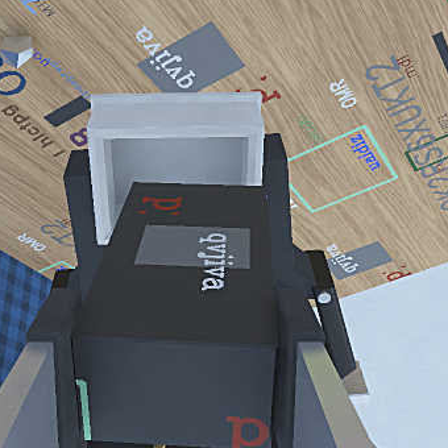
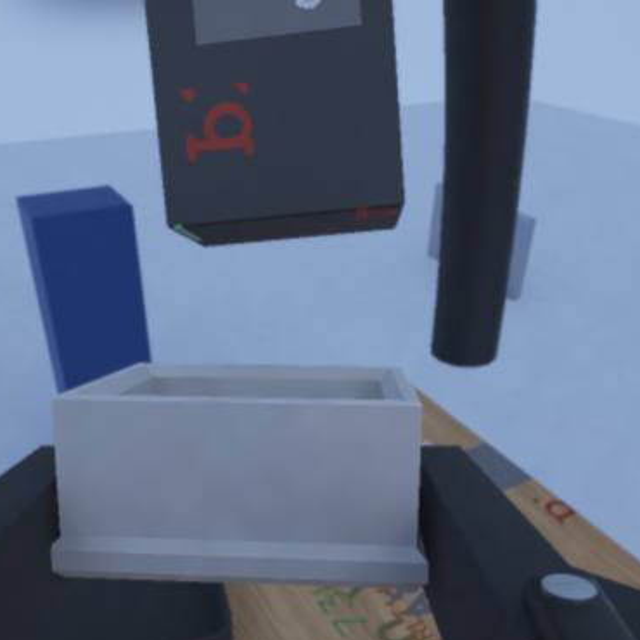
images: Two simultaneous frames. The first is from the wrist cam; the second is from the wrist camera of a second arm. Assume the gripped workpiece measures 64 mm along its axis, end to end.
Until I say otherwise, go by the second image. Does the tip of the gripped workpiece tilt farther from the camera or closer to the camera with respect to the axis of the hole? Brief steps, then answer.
If it were straight, the gripped workpiece would be seen about 94° from end-on
It's seen about 98° from end-on
Its tail end leans 98 - 94 = 4° farther from the camera, so its tip points closer to the camera
=> closer
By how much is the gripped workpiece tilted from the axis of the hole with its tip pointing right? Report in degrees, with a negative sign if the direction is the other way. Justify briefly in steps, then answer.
Tip at (291, 229)
30 mm back along its center line: (275, 24)
If it were straight, that would be at (292, 17)
The difference has a component of 16.8 px left
At about 6.75 px/mm, that's 16.8 / 6.75 = 2.5 mm
Its tail end leans asin(2.5 / 30) = 5° that way, so its tip points right
=> 5
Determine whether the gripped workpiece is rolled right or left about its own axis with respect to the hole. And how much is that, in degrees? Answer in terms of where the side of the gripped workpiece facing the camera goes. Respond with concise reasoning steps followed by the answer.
Across its tip, its midline runs from (189, 239) to (397, 219)
Matched to the hole, that would run from (189, 239) to (397, 219)
So it's rolled about 0°
=> 0°
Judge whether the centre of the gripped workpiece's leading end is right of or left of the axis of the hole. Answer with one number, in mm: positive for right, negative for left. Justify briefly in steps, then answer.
Tip at (291, 229), hole at (253, 379)
Gap along the axis ≈ 23.3 mm
Pushed straight in, it lands at (291, 378)
Its miss has a component of 37.9 px right
Scale that way ≈ 6.24 px/mm
Offset = 37.9 / 6.24 = 6.1 mm
=> 6.1
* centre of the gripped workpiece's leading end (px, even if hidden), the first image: (199, 223)
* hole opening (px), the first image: (176, 188)
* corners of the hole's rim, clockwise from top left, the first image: (102, 141), (249, 139), (245, 231), (109, 233)
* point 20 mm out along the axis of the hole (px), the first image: (176, 223)
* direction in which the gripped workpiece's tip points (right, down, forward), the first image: [0.08, -0.42, 0.91]
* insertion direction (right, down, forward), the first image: [-0.01, -0.48, 0.88]
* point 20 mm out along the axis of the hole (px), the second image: (252, 250)
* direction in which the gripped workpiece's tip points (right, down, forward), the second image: [0.08, 0.99, 0.12]
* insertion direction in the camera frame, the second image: [-0.01, 0.98, 0.19]
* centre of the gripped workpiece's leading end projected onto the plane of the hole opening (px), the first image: (197, 182)
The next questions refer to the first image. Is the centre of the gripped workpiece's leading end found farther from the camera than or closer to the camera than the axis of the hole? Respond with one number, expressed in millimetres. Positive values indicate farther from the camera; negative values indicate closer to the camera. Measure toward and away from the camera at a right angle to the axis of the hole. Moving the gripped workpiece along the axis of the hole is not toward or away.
-1.8
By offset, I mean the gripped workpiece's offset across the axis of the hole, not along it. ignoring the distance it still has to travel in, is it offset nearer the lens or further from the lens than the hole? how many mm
nearer the lens, 1.8 mm
